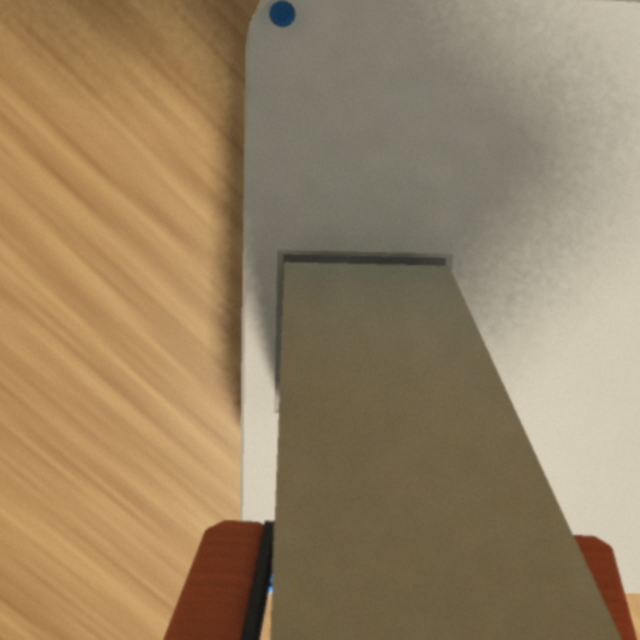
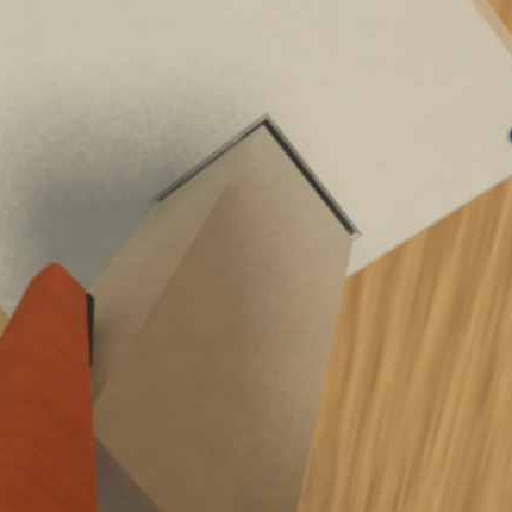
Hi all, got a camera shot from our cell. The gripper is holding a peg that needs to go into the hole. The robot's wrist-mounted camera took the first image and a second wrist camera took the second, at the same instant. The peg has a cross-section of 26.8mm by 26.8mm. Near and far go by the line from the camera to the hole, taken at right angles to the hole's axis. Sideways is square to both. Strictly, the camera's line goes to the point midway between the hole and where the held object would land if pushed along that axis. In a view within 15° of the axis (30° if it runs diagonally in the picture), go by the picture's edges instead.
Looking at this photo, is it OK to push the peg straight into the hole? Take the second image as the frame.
Yes. It's lined up and straight, so guide it straight in.

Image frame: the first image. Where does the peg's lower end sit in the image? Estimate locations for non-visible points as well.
(364, 340)

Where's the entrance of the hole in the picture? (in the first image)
(362, 334)

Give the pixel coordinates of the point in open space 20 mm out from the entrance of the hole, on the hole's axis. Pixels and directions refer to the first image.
(371, 380)

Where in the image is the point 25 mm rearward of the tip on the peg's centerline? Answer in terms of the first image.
(374, 401)

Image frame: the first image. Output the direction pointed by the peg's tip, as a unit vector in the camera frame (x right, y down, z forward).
[-0.14, -0.28, 0.95]

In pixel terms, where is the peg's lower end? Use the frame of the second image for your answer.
(250, 222)

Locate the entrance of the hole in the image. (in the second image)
(253, 217)

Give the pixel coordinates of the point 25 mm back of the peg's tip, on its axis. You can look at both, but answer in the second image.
(225, 274)

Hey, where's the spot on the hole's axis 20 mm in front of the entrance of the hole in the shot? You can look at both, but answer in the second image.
(233, 256)

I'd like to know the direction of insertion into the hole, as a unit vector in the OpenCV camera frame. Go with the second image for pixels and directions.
[0.30, -0.40, 0.87]

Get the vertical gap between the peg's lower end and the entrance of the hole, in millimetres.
2.5

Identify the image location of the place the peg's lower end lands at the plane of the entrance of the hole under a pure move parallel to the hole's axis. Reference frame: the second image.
(253, 217)

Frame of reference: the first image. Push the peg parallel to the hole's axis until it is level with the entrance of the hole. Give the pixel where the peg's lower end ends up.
(363, 334)
